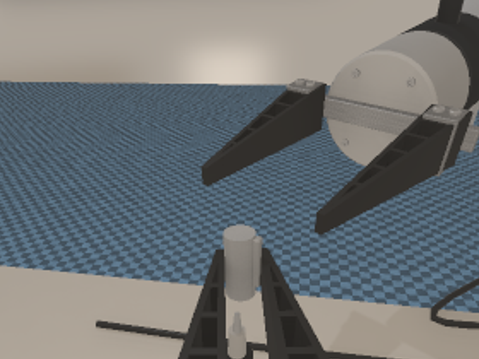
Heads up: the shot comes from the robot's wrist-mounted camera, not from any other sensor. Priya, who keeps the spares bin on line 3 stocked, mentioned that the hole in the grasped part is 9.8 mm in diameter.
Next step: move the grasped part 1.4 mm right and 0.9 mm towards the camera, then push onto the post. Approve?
Not yet. That move goes the wrong way. Move the grasped part 1.4 mm left and 0.9 mm towards the camera. Then push it straight on.
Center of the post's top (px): (237, 313)
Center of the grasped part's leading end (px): (240, 292)
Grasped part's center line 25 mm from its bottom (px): (239, 242)
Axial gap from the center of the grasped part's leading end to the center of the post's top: 11.4 mm
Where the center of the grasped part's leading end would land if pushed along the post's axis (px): (240, 312)
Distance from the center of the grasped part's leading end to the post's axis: 1.7 mm
